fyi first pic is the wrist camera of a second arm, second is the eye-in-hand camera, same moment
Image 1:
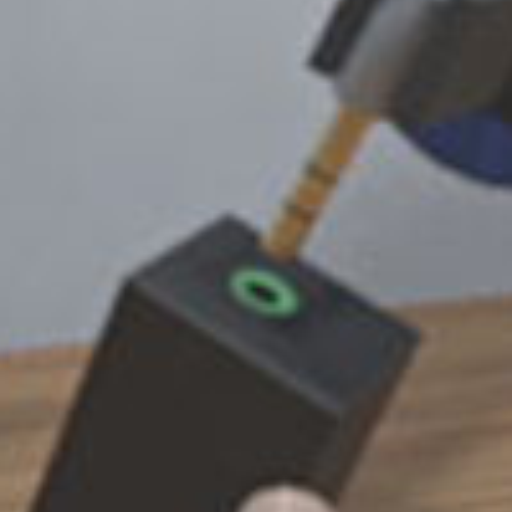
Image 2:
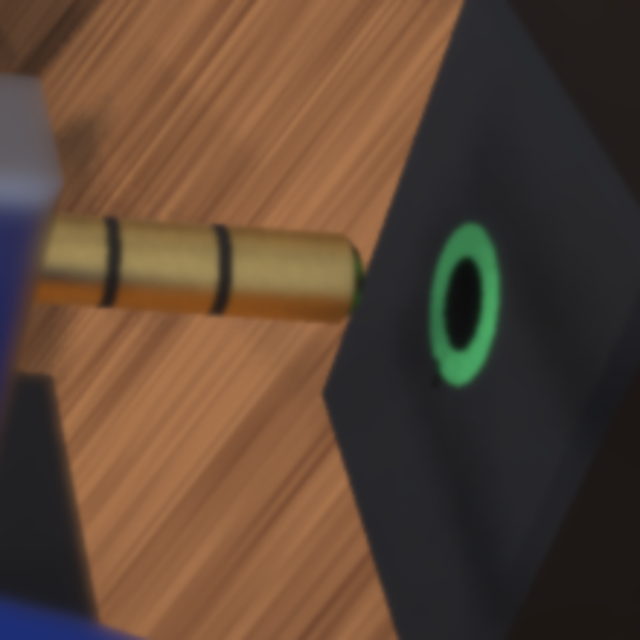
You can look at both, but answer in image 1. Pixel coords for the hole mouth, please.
(262, 292)
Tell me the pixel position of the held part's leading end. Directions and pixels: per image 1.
(276, 253)
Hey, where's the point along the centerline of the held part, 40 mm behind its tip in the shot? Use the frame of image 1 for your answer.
(391, 49)
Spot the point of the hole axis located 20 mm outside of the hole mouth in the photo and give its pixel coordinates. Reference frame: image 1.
(310, 192)
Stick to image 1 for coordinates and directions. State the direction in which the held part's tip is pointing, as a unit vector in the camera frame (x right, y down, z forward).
[-0.52, 0.77, 0.37]
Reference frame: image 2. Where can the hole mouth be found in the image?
(463, 304)
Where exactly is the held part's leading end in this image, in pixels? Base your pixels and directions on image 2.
(352, 279)
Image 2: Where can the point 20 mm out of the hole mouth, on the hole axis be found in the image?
(173, 267)
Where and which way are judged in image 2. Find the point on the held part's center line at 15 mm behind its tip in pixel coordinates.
(134, 264)
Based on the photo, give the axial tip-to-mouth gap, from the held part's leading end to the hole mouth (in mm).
7.7 mm
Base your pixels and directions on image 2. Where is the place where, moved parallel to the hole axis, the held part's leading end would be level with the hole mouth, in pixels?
(465, 293)
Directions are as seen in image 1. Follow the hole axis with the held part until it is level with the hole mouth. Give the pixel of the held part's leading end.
(258, 291)
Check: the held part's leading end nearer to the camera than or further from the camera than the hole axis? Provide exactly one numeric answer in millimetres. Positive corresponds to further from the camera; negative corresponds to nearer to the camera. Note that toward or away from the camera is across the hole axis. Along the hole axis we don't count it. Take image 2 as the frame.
-0.1
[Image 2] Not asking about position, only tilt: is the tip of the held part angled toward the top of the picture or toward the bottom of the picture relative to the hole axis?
Up
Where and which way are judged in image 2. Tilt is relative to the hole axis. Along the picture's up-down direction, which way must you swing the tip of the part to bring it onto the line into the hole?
Downward
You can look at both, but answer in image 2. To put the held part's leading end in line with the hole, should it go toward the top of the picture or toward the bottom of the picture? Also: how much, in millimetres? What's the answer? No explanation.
Down, 0.7 mm
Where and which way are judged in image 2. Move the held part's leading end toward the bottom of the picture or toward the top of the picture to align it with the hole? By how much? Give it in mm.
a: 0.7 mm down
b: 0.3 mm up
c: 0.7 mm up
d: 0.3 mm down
a
